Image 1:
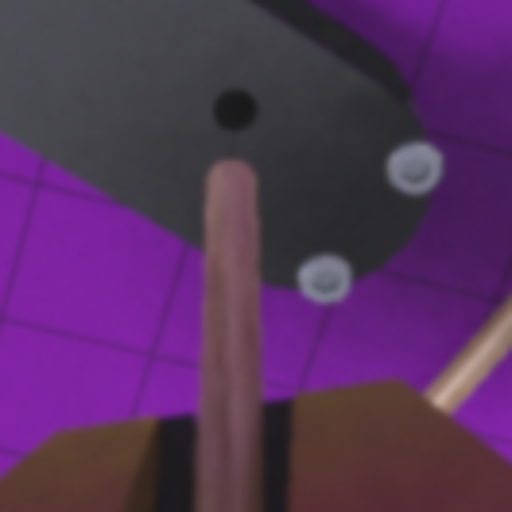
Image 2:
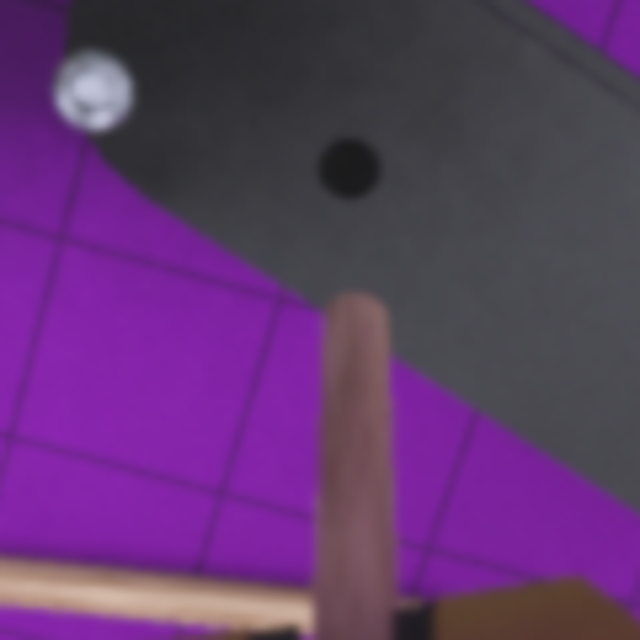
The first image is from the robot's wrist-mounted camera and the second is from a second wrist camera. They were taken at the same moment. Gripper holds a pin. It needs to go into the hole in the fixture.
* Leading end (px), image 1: (231, 181)
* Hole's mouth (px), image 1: (235, 110)
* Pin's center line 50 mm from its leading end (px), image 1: (230, 483)
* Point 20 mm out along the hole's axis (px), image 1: (238, 185)
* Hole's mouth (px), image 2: (349, 169)
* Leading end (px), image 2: (354, 323)
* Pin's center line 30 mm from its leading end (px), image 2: (355, 539)
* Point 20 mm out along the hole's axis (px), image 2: (345, 254)
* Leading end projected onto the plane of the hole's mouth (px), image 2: (358, 204)
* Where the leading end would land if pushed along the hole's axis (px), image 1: (229, 85)
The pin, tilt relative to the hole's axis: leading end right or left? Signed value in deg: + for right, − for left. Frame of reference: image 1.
1
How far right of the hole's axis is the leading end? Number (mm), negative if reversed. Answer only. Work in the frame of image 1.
-1
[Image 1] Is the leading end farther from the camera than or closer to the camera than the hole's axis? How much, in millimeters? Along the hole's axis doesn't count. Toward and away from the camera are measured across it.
Closer, 3 mm
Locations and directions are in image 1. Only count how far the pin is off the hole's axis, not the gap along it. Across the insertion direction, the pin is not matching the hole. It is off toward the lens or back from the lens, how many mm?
Toward the lens, 3 mm.
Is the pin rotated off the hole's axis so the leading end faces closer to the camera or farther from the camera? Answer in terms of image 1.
Farther
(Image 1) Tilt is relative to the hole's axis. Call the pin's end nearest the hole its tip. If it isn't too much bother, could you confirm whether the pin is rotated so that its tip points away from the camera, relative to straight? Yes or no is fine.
Yes
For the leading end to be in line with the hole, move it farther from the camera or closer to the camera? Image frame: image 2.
Closer
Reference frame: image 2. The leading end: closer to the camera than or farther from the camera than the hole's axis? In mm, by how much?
Farther, 3 mm
